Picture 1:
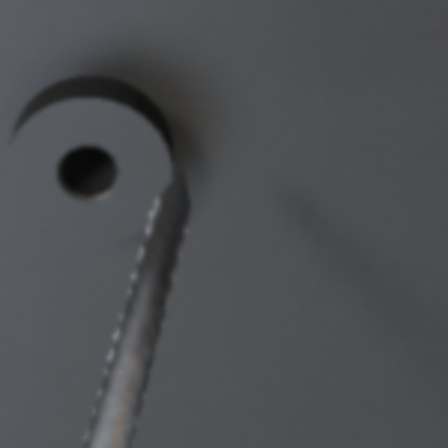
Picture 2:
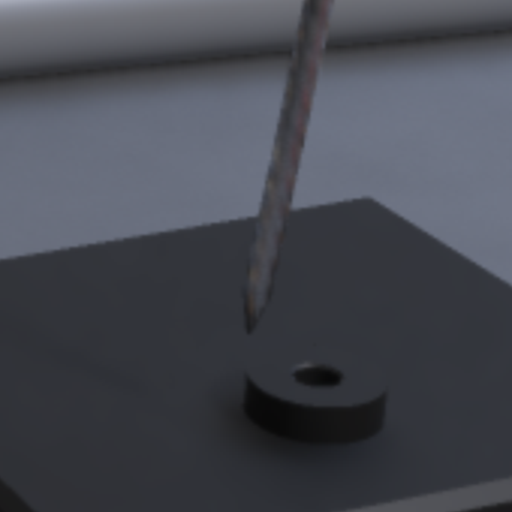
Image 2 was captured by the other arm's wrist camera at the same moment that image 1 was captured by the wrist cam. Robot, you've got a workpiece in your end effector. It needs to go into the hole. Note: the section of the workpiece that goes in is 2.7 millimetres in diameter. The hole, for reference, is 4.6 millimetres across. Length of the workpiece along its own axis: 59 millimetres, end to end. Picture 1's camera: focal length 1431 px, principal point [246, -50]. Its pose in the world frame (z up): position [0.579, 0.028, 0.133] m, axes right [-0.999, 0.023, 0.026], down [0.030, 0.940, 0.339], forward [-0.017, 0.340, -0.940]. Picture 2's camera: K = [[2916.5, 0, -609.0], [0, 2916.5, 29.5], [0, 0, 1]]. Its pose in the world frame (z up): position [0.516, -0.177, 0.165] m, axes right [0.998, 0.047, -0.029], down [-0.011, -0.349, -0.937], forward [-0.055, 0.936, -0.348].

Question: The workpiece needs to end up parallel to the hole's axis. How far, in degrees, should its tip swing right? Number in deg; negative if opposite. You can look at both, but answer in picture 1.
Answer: -7
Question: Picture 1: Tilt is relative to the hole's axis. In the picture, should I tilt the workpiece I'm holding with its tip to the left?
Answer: Yes
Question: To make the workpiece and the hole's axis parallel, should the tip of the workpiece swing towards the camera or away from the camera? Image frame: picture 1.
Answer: away
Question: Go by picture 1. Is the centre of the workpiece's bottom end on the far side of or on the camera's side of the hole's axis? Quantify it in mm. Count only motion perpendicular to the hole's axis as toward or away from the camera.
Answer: 4 mm to the camera's side
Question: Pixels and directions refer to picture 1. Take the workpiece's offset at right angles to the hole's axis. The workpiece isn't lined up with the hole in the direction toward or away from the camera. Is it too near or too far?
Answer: Too near
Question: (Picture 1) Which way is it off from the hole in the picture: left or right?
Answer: Right
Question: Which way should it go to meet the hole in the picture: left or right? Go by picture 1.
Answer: Left
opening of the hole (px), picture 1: [88, 173]
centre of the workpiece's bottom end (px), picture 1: [181, 174]
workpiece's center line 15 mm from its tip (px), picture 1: [146, 303]
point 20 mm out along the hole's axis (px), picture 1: [65, 318]
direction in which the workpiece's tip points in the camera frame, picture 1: [0.12, -0.43, 0.90]
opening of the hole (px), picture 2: [316, 375]
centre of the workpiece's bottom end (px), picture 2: [248, 333]
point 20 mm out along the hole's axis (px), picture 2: [333, 188]
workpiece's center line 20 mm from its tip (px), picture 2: [290, 137]
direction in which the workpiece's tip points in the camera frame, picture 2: [-0.12, 0.96, 0.26]
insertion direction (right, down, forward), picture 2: [0.03, 0.94, 0.35]
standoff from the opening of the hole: 6 mm
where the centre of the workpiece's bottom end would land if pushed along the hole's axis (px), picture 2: [244, 389]
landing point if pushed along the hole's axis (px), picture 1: [183, 138]
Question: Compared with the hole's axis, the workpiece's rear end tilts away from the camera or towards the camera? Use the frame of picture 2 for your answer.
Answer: away
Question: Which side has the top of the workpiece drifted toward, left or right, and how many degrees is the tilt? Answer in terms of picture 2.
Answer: Right, 7°
